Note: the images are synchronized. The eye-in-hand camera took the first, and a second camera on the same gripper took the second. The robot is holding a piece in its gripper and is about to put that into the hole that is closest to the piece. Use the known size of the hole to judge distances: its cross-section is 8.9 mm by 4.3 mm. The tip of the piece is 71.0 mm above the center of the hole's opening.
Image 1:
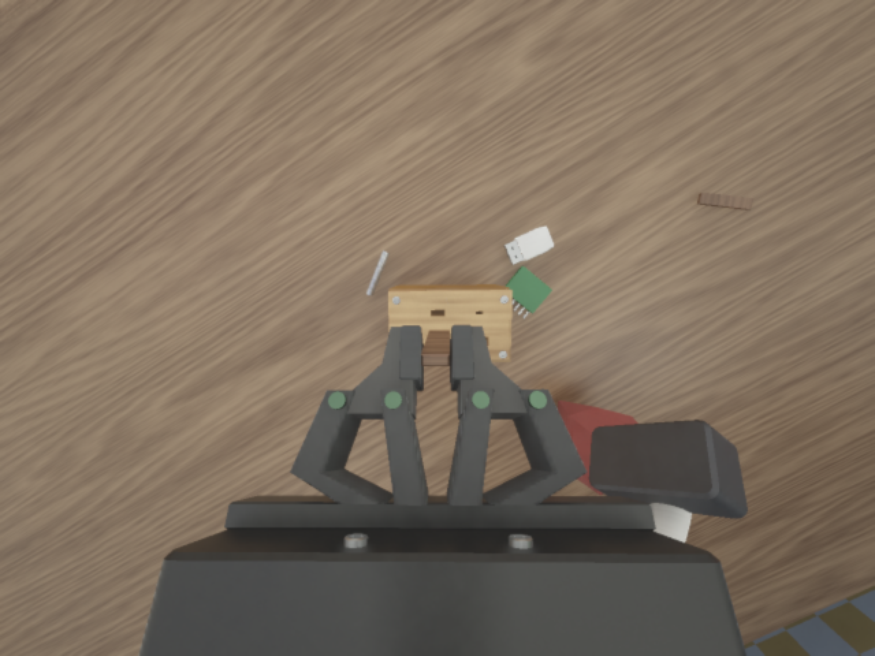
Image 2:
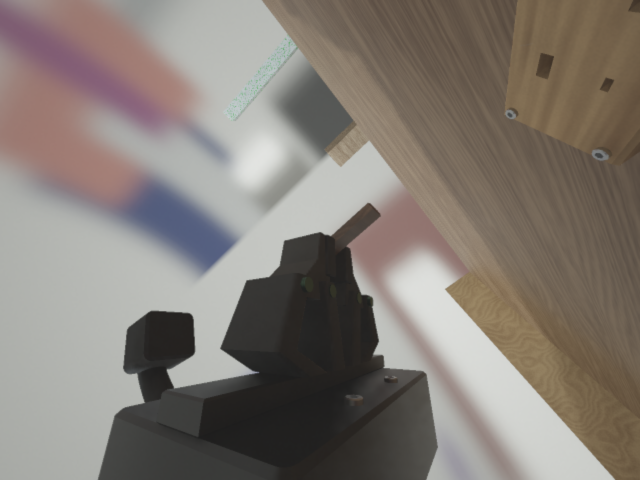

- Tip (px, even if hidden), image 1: (439, 334)
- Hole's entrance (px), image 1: (437, 313)
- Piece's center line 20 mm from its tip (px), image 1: (437, 344)
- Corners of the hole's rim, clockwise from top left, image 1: (430, 309), (445, 309), (445, 316), (430, 316)
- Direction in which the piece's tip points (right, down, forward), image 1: [0.05, -0.14, 0.99]
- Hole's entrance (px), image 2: (544, 66)
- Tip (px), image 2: (375, 208)
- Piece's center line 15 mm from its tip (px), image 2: (347, 233)
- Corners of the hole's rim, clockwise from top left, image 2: (540, 52), (554, 56), (547, 79), (535, 75)
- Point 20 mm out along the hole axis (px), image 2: (490, 112)
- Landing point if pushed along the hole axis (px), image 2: (544, 65)
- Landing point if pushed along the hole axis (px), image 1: (438, 312)
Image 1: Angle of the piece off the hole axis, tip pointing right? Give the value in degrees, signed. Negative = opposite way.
2
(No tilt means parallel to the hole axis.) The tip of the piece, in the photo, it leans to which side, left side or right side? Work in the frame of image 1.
right
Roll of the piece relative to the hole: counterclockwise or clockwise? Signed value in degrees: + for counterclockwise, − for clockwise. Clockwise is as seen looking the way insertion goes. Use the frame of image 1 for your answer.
0
